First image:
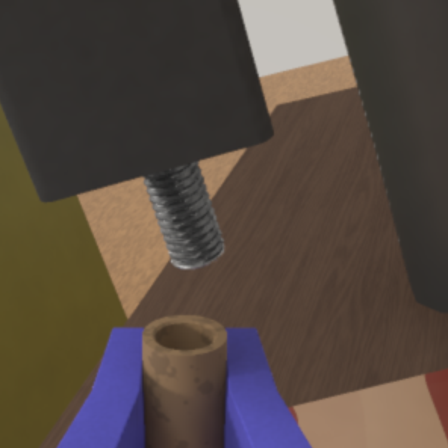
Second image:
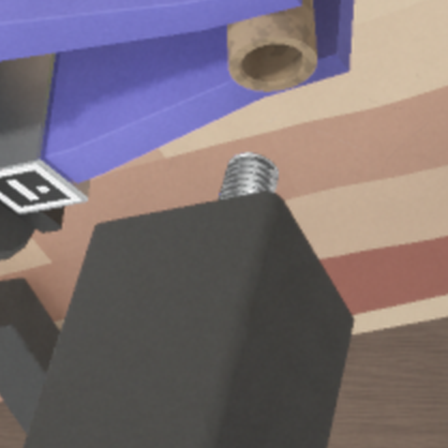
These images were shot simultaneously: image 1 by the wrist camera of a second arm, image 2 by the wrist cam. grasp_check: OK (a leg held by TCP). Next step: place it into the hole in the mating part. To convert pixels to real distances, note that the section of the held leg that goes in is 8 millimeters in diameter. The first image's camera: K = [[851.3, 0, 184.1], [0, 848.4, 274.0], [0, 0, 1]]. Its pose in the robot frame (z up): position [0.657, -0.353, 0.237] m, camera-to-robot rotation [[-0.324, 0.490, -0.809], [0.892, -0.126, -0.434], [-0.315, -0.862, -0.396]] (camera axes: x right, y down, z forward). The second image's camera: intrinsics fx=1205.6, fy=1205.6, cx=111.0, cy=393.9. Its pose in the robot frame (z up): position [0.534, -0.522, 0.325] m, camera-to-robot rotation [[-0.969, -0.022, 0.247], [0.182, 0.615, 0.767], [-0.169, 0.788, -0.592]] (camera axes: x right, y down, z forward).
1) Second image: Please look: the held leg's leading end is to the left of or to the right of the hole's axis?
Left

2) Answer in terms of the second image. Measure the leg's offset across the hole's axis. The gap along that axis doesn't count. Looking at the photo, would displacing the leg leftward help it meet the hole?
No

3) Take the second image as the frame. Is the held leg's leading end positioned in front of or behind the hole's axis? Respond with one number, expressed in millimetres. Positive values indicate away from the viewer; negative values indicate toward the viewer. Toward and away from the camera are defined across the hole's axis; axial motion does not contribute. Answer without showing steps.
4

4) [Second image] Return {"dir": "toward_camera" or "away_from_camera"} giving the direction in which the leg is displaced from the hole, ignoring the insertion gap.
{"dir": "away_from_camera"}

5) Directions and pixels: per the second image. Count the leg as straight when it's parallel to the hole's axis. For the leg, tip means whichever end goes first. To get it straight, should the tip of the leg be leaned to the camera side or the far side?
Lean it 12.4° to the camera side.
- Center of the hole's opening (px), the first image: (184, 334)
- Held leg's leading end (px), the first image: (198, 255)
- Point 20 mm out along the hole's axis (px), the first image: (184, 211)
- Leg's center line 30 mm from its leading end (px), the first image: (131, 53)
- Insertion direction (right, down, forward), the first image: [0.00, 0.91, 0.41]
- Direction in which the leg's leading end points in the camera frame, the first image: [0.28, 0.81, 0.51]
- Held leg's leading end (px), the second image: (253, 170)
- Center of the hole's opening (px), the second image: (272, 65)
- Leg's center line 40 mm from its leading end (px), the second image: (193, 394)
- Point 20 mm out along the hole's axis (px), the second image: (280, 182)
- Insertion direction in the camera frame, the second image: [0.00, -0.93, 0.36]
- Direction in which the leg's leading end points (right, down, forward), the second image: [0.26, -0.82, 0.51]
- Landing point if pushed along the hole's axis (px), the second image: (248, 82)
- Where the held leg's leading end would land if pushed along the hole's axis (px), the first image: (198, 350)
